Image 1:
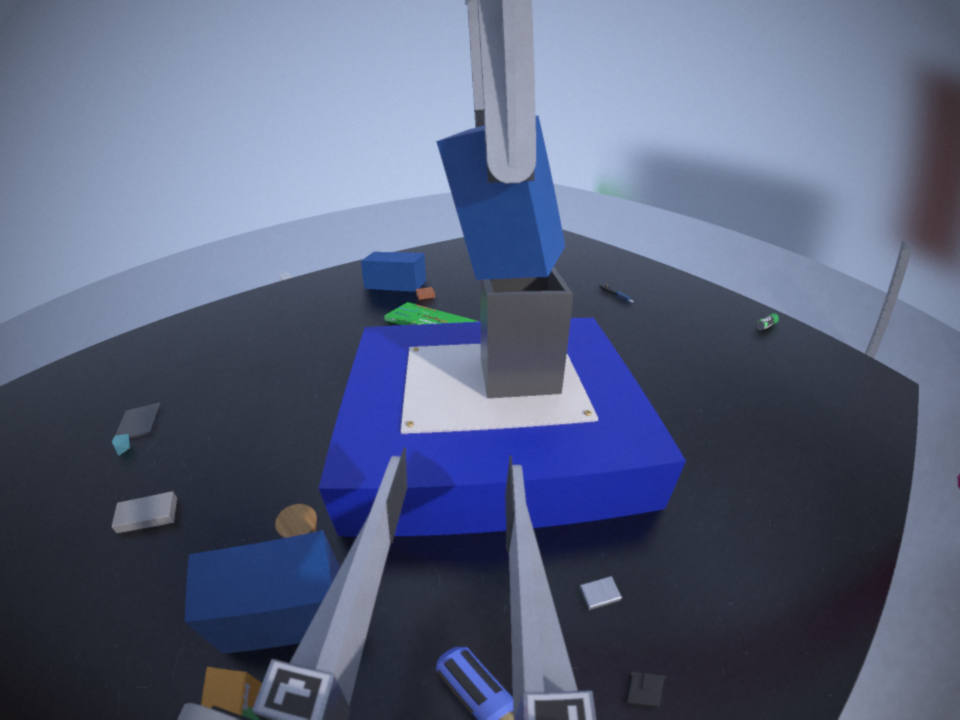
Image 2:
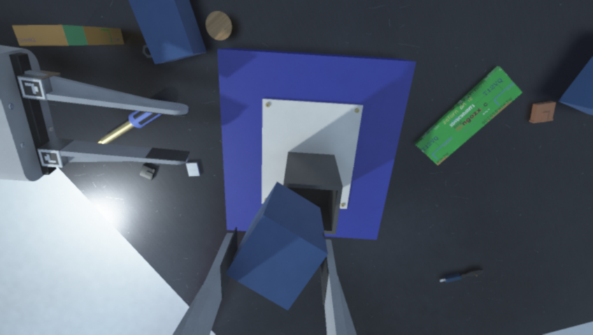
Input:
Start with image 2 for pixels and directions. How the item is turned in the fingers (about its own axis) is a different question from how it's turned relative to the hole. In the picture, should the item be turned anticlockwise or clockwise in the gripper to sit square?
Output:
anticlockwise
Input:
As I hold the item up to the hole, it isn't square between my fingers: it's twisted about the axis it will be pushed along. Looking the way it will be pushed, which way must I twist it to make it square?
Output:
Counterclockwise
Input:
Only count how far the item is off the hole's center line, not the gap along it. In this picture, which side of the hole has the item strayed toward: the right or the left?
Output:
It has strayed toward the left.
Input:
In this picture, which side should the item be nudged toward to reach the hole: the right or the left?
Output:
It should be nudged toward the right.
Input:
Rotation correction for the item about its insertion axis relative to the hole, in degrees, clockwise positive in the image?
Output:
-28
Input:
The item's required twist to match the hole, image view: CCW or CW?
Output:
CCW
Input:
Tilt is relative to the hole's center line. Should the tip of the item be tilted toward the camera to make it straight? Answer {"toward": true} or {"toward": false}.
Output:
{"toward": true}
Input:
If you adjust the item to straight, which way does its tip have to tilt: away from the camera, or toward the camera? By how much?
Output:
Toward the camera, 14 degrees
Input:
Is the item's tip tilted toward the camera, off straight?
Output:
No.
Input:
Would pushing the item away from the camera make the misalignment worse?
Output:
No
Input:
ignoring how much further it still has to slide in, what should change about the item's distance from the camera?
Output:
make it farther
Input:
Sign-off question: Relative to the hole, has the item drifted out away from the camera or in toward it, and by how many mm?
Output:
In toward the camera, 6.1 mm
